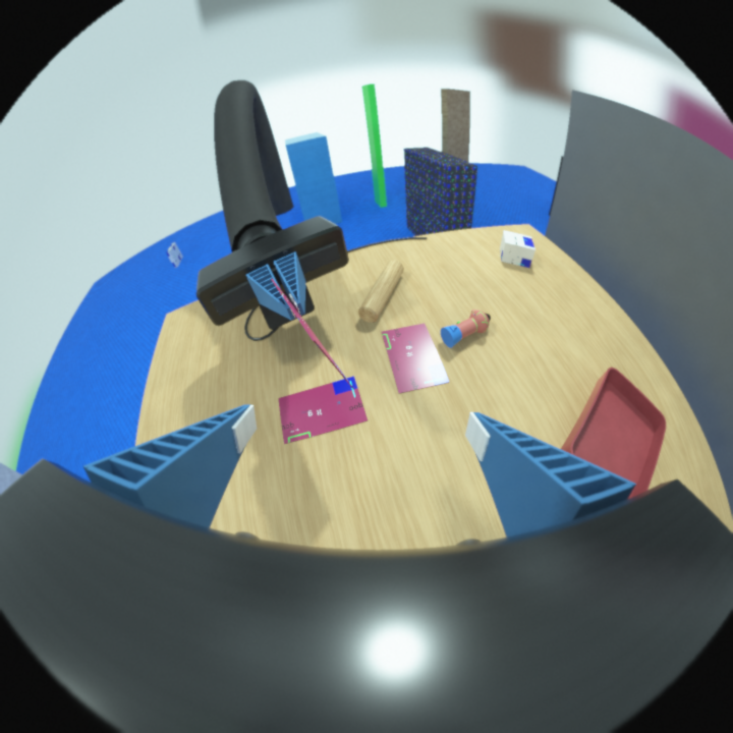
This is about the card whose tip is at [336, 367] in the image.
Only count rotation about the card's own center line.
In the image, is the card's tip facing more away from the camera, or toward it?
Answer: Toward

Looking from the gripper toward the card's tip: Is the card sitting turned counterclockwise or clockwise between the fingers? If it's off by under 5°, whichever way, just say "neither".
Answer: Clockwise
